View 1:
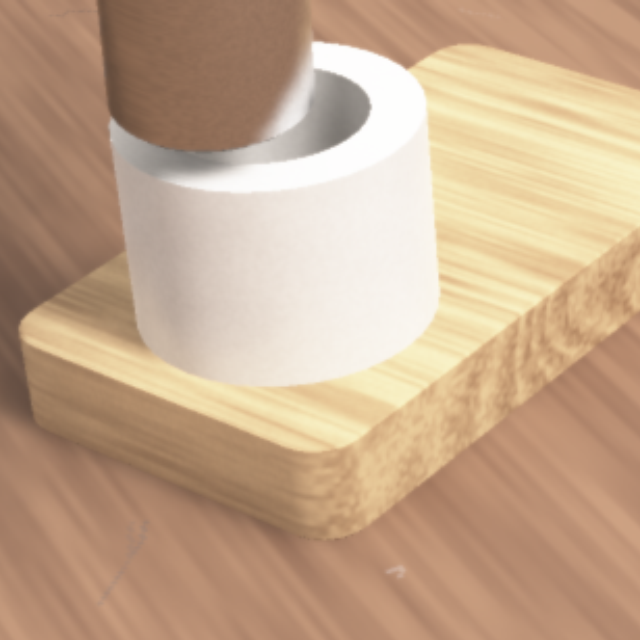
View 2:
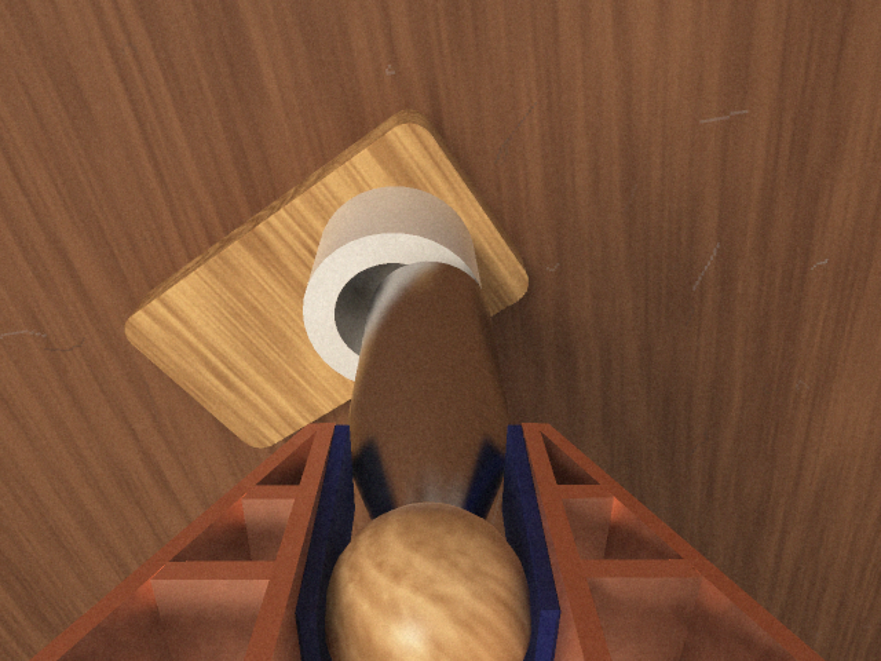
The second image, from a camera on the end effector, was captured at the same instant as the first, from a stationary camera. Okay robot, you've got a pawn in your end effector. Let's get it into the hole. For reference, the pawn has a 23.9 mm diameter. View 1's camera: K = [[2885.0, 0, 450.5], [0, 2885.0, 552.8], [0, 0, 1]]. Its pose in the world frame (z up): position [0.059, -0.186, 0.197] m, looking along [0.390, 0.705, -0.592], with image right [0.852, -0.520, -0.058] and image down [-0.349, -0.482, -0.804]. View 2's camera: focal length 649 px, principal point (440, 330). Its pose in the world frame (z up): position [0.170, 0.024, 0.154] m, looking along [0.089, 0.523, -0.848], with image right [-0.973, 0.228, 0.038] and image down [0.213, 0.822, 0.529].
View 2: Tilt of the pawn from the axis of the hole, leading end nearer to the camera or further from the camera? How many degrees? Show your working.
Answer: If it were straight, the pawn would be seen about 31° from end-on
It's seen about 26° from end-on
Its tail end leans 31 - 26 = 5° nearer to the camera, so its leading end points further from the camera
Answer: further, 5°

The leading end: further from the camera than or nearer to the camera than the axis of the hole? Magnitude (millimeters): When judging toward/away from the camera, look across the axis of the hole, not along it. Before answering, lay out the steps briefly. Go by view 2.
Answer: View 2: leading end at (428, 317), hole at (394, 317)
View 1: leading end at (211, 99), hole at (267, 113)
Let g be the gap along the axis, d the offset away from view 2's camera, and s the offset to the right in view 2
s ≈ 6.9 mm
In view 2 it looks -0.3 mm out along the axis: 0.51 g + 0.86 d - 0.04 s = -0.3
In view 1 it looks 2.3 mm out along the axis: 0.89 g + 0.45 d - 0.09 s = 2.3
Solving: g = 4.7 mm, d = -2.8 mm
Answer: nearer, 2.8 mm

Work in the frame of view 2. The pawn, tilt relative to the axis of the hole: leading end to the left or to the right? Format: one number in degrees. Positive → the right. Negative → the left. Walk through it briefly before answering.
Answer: Leading end at (428, 317)
50 mm back along its center line: (428, 489)
If it were straight, that would be at (437, 511)
The difference has a component of 9.7 px to the left
At about 7.67 px/mm, that's 9.7 / 7.67 = 1.3 mm
Its tail end leans asin(1.3 / 50) = 1° that way, so its leading end points to the right
Answer: 1
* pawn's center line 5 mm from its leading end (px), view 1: (208, 61)
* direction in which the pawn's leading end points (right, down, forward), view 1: [0.01, 0.76, 0.64]
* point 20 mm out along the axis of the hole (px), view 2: (392, 374)
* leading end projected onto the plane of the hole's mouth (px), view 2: (428, 305)
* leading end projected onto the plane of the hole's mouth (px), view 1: (215, 135)
